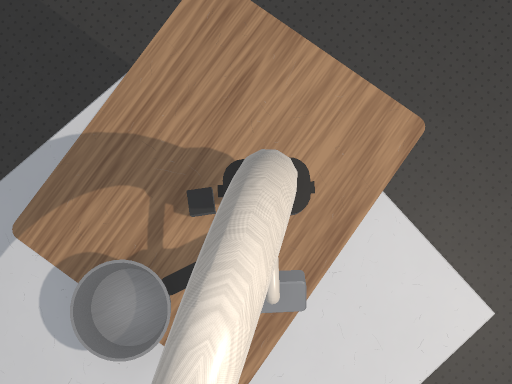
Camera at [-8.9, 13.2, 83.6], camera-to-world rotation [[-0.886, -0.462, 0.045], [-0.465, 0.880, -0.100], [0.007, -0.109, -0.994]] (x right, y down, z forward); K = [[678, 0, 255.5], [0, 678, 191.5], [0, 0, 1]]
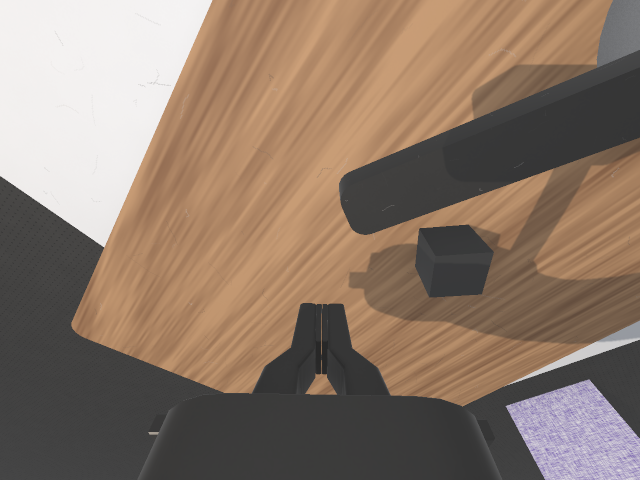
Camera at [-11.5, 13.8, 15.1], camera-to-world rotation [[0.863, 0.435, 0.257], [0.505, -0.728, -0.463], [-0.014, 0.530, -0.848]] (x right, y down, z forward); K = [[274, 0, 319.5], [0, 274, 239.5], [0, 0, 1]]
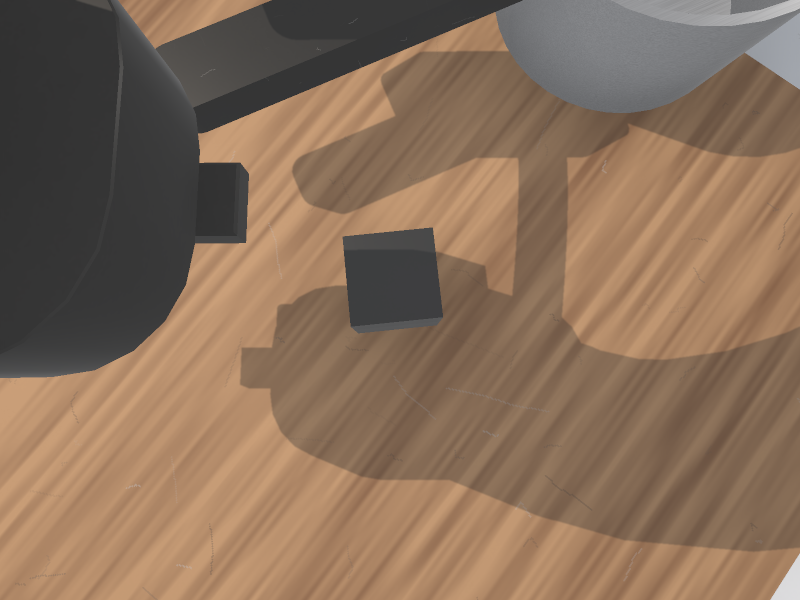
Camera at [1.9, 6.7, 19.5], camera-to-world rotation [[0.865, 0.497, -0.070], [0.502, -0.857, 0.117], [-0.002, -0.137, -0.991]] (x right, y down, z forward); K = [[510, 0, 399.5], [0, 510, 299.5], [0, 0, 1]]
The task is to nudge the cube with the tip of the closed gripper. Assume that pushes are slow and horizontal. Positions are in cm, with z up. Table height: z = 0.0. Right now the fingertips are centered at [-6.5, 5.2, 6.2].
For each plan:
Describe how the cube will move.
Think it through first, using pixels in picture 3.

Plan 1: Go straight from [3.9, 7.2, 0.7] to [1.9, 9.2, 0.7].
Center of mass: [392, 284]
Path: [456, 387] to [436, 312]
Looking along the push, its line passes 1.3 cm right of the center of mass.
Pushing on the right turns it counterclockwise.
Answer: It slides, and turns counterclockwise by about 20° (seen from above).
